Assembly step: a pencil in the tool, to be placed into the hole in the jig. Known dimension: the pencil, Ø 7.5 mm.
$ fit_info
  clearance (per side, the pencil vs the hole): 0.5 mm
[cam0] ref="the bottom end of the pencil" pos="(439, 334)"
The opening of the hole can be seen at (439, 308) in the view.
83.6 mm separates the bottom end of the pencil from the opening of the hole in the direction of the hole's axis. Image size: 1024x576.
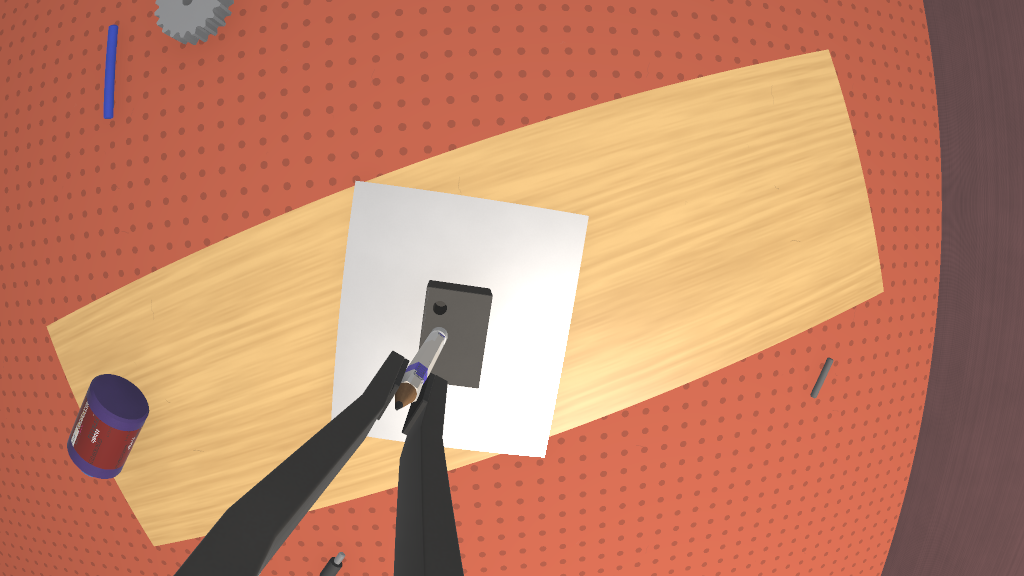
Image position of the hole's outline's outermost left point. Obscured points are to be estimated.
(432, 308)
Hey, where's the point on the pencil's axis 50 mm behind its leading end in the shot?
(422, 364)
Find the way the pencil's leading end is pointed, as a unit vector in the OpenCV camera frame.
[-0.01, -0.12, 0.99]
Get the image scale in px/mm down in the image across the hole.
1.7
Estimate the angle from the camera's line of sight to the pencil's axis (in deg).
14°
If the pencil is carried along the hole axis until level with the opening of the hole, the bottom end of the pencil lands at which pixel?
(444, 300)
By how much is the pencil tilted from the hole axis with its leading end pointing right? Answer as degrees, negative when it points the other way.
5
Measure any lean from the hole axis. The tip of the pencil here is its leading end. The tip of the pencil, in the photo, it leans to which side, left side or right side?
right
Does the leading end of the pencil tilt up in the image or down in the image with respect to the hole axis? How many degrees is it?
down, 2°
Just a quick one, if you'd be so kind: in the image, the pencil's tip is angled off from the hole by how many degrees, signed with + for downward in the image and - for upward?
+2°
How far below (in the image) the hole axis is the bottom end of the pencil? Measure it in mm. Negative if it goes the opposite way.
-4.3
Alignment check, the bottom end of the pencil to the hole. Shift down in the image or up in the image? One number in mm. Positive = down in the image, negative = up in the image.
4.3
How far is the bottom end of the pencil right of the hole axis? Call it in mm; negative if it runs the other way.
2.7
